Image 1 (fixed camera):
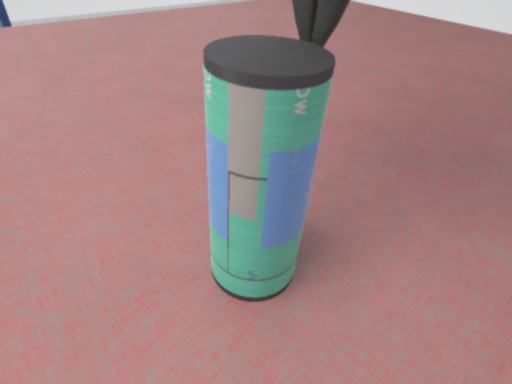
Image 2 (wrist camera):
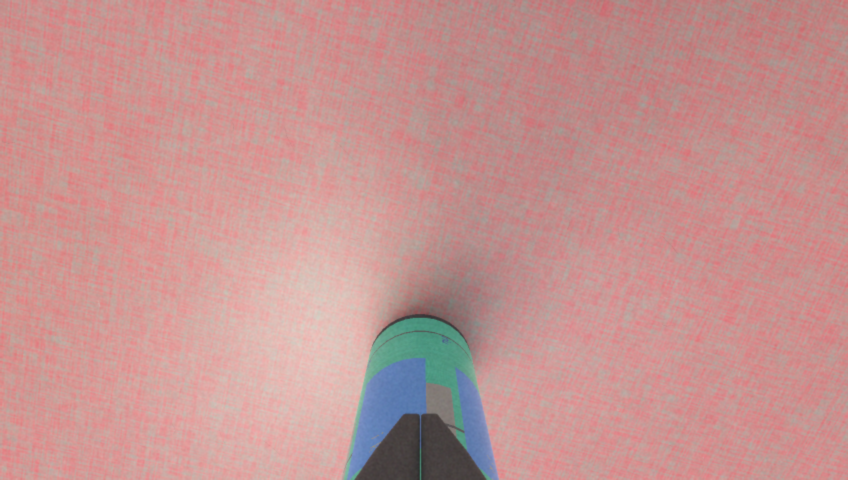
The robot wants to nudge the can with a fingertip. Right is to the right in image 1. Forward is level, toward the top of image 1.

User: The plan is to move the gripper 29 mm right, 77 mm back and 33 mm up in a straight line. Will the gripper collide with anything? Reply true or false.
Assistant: false
